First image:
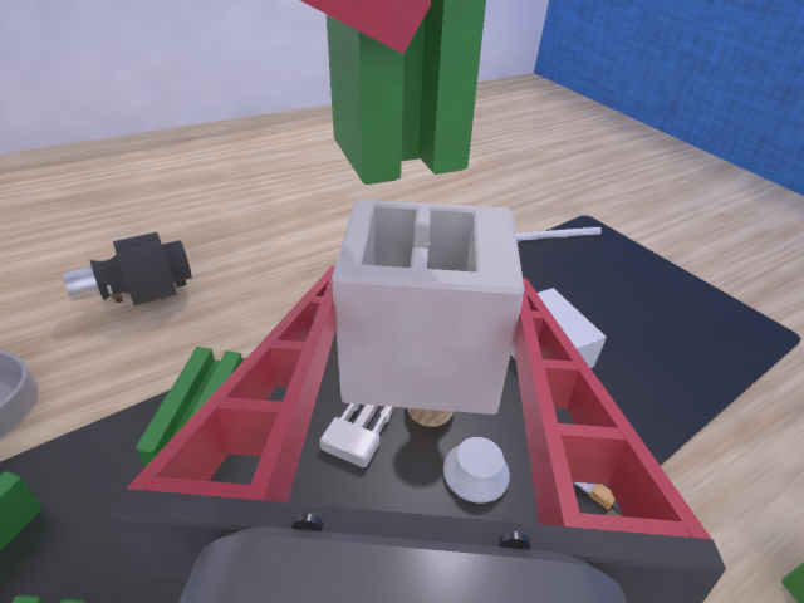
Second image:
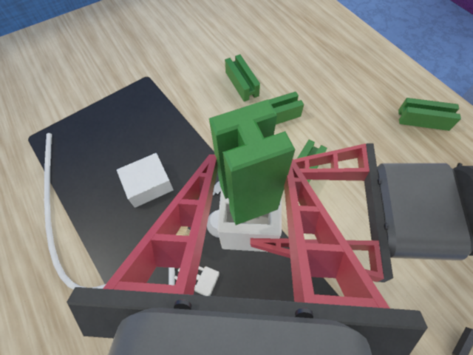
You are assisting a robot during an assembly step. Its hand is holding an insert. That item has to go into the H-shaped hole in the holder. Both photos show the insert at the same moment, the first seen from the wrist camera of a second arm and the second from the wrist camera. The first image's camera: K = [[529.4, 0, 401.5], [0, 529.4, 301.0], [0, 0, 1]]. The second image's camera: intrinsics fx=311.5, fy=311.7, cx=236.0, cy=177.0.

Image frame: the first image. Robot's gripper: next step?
Twist the insert 25 degrees clockwise, as seen from its back end. Move the insert 7.6 mm right. Then slide it straight in.
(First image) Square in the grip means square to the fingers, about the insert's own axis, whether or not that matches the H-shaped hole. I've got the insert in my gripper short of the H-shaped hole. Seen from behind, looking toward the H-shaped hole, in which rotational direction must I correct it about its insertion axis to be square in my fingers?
Clockwise
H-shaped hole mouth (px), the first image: (421, 234)
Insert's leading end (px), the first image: (397, 156)
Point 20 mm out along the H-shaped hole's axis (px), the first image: (424, 174)
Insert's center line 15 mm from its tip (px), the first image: (398, 101)
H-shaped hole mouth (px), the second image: (248, 201)
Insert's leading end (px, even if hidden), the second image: (248, 198)
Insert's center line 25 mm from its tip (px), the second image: (249, 182)
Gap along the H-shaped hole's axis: 25.1 mm
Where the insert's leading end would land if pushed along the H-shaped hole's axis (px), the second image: (247, 211)
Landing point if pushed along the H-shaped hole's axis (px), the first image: (396, 233)
